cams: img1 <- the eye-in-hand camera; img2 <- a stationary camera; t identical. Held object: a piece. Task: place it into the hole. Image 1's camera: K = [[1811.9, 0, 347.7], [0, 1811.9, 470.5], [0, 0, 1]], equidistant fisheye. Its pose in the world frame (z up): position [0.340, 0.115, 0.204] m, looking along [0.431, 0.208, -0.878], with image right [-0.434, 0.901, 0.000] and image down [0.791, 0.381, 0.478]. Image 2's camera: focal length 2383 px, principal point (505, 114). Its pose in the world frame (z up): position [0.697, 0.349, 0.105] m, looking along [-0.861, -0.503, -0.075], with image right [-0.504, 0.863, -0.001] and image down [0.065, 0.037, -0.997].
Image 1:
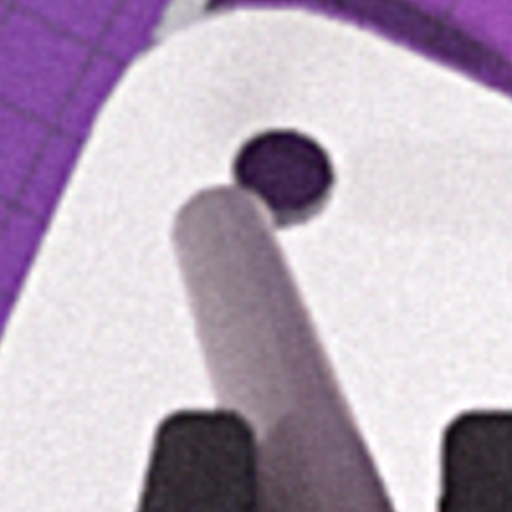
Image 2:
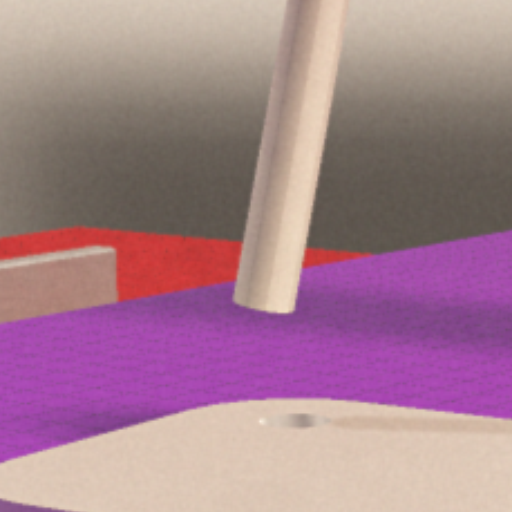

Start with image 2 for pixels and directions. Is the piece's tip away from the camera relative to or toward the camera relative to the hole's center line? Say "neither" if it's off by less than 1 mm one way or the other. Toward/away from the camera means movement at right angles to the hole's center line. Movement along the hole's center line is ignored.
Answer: away
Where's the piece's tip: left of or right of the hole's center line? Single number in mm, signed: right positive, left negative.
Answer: -5
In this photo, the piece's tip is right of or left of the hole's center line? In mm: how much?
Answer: left, 5 mm
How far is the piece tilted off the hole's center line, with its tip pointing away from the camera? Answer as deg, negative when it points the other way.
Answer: 1.5
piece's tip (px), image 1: (221, 232)
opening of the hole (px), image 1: (282, 178)
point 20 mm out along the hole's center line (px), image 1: (275, 251)
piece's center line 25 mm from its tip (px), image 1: (259, 340)
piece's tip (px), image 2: (263, 305)
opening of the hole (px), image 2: (295, 420)
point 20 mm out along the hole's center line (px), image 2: (294, 293)
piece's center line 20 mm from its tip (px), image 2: (286, 179)
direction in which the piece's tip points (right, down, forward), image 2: [-0.18, 0.98, 0.08]
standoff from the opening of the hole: 18 mm
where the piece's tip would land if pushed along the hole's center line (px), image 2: (264, 419)
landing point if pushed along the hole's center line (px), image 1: (232, 169)
